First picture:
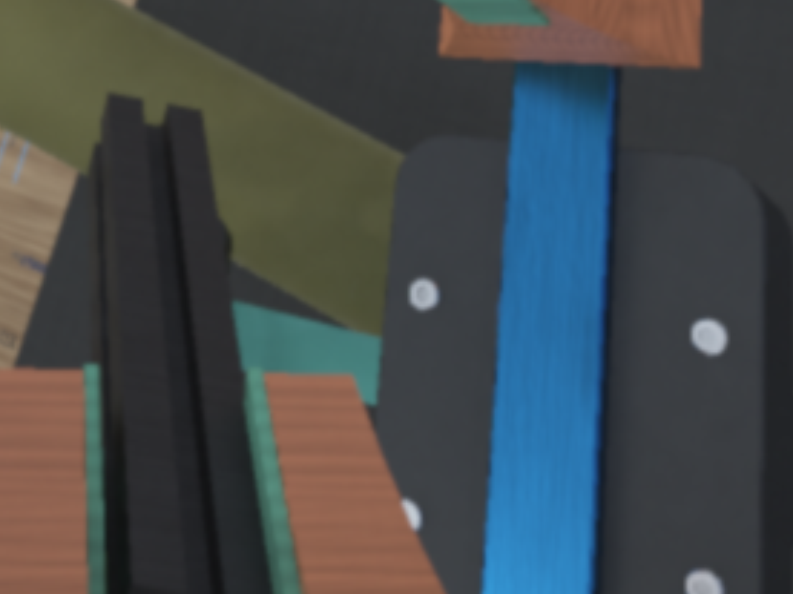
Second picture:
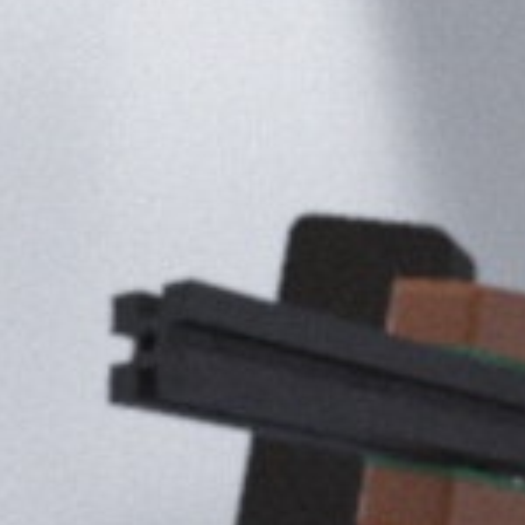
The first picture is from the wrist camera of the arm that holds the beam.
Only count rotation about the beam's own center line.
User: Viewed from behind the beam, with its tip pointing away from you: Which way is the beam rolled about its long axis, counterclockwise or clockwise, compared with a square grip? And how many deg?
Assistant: Clockwise, 12°

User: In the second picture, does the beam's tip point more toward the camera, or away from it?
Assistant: Toward

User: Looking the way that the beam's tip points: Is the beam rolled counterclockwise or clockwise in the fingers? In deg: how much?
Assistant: Clockwise, 12°

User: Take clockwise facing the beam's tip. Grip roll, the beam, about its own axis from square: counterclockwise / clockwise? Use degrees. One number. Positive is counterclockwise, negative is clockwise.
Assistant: 12
